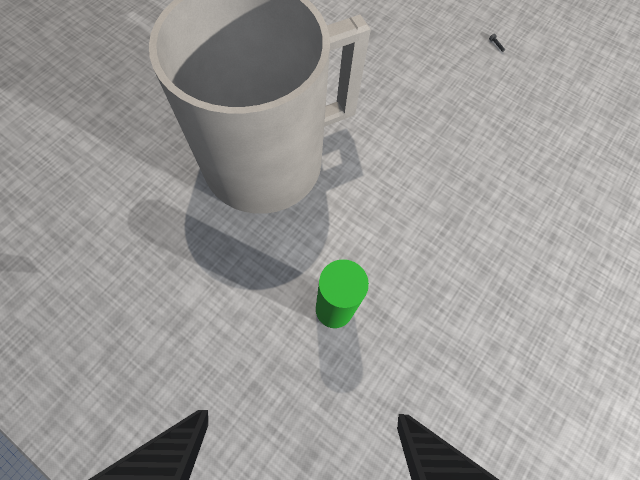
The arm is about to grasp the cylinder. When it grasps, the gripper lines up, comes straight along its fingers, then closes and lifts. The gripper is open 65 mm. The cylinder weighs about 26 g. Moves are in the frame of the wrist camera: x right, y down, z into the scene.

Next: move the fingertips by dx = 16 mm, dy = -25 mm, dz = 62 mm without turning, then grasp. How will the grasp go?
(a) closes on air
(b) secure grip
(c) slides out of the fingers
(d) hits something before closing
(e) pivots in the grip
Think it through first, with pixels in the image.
Open fingertips: (276, 311) and (406, 315)
Their height above the table: 50 mm
Way in: clear.
The fingers overlap it by 4 mm from their tips.
They meet a corner or a slope.
That's too steep for friction to hold.
Answer: c

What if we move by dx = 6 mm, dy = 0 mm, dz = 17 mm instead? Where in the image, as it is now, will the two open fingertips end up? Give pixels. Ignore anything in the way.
(236, 396) and (404, 400)

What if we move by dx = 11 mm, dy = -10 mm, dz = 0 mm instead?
(240, 389) and (429, 393)
